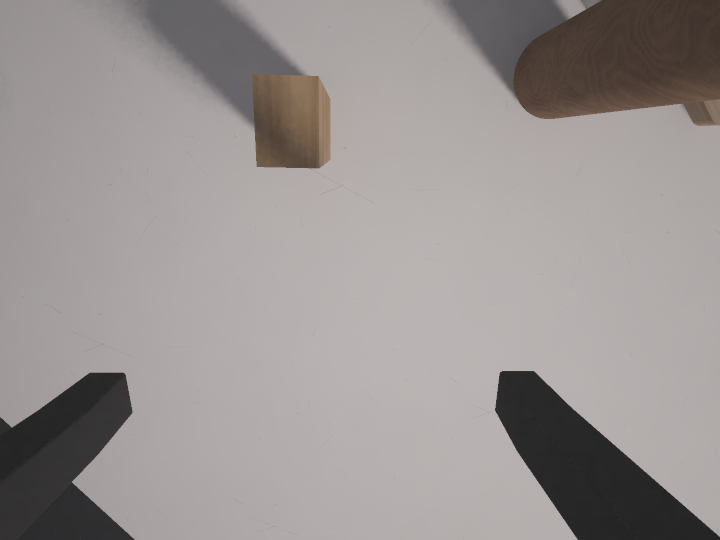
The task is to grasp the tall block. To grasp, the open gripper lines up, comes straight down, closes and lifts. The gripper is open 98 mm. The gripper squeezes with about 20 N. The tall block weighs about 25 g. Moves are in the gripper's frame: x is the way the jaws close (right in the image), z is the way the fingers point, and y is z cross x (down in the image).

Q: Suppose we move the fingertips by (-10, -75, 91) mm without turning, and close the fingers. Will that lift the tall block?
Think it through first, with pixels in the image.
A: Open fingertips: (190, 114) and (421, 116)
Their height above the table: 27 mm
Way in: clear.
The fingers overlap it by 44 mm from their tips.
Width at the pads: 20 mm
Once gripped, the pads press on it head-on.
Weight: about 25 g
Center of mass: (300, 126), 5 mm horizontally from the middle of where it's gripped
The pads can hold that.
Answer: Yes

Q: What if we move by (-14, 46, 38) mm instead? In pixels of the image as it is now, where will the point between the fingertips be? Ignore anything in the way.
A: (290, 437)

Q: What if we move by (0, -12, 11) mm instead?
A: (317, 332)

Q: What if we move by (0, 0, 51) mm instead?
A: (326, 315)

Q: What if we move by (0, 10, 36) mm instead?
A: (324, 358)
